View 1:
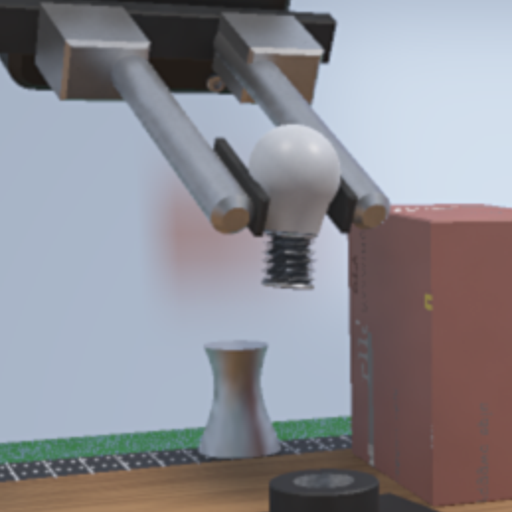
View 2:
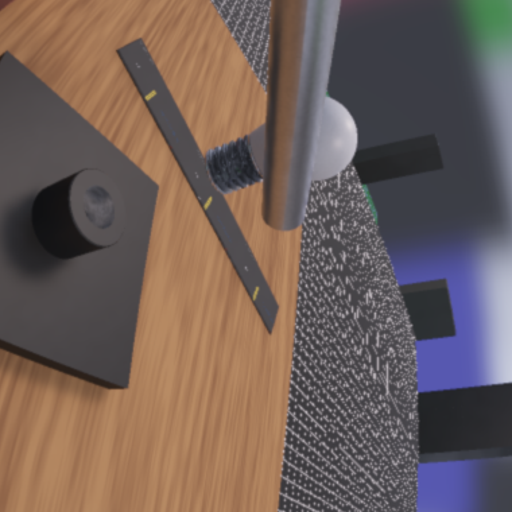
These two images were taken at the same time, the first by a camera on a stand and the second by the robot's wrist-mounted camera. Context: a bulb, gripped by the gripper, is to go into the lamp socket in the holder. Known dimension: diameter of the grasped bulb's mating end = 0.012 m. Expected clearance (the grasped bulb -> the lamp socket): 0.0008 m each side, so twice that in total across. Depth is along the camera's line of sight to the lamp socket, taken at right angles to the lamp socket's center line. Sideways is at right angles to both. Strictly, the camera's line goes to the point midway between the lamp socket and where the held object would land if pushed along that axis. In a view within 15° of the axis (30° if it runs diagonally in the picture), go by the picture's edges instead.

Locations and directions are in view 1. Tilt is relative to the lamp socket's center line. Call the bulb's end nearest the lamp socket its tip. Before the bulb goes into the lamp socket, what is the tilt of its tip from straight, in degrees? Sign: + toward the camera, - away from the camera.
+2°

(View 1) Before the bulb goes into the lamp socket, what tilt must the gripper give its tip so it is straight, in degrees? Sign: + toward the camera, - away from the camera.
-2°

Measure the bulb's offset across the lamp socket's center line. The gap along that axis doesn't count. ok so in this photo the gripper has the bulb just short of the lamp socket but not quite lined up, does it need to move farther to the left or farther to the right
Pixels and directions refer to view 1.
farther to the right

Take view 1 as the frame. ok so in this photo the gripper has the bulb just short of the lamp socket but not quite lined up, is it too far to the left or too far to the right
too far to the left

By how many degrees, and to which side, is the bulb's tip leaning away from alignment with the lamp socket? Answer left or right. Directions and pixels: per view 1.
5 degrees, left

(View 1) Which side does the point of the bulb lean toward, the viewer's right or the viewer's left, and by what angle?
The viewer's left, 5°

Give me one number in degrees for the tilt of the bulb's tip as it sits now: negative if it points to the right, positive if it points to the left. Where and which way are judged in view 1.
+5°
